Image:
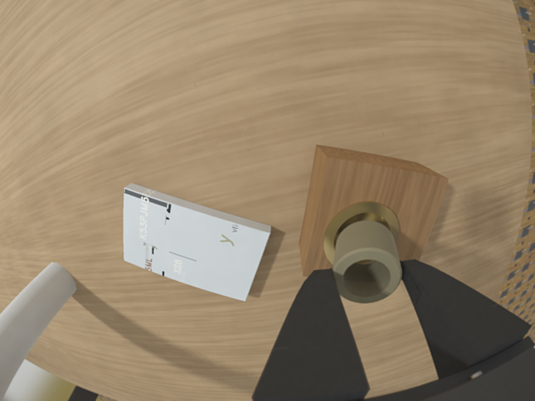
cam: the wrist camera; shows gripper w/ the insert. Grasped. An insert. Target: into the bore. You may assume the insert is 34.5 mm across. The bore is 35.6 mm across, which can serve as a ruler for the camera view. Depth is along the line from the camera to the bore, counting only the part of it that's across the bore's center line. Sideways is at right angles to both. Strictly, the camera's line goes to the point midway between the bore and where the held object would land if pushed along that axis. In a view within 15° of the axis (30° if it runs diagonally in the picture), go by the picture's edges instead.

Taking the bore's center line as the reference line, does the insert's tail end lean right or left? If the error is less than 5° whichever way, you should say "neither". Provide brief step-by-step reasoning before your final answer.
Leading end at [365, 247]
20 mm back along its center line: [366, 268]
If it were straight, that would be at [376, 269]
The difference has a component of 8.9 px left
At about 1.99 px/mm, that's 8.9 / 1.99 = 4.5 mm
Its tail end leans asin(4.5 / 20) = 13° that way, so its leading end points right
=> left
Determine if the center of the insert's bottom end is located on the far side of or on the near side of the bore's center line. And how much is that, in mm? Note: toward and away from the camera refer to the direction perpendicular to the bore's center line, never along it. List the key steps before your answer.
Leading end at [365, 247], bore at [362, 239]
Gap along the axis ≈ 6.0 mm
Pushed straight in, it lands at [362, 242]
Its miss has a component of 1.8 px to the far side
Scale that way ≈ 1.34 px/mm
Offset = 1.8 / 1.34 = 1.3 mm
=> 1.3 mm to the far side
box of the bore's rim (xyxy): [333, 212, 390, 264]
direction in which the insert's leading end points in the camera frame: [0.32, -0.35, 0.88]
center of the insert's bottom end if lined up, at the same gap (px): [365, 245]
